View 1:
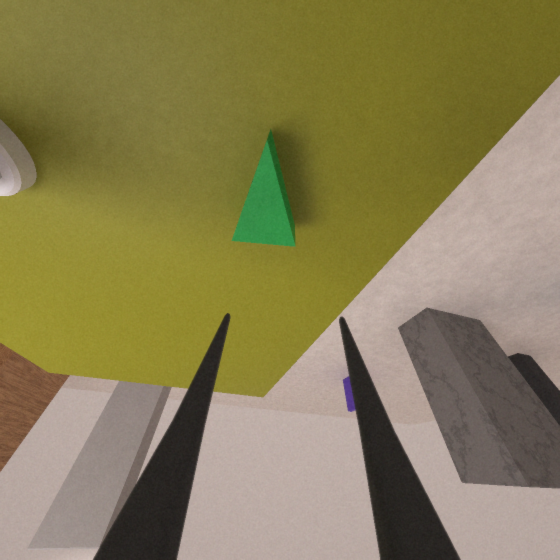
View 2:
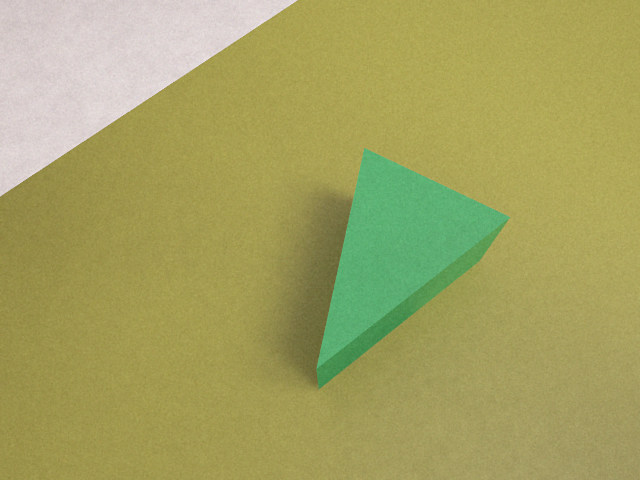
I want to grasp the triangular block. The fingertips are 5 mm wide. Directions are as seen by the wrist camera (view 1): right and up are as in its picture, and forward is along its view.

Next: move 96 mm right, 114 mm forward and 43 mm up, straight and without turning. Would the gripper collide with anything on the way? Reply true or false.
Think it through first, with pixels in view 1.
Path of the gripper's tip: (284, 316) to (364, 261)
Height above the table: 146 mm to 32 mm
Nothing is in the way.
Answer: false
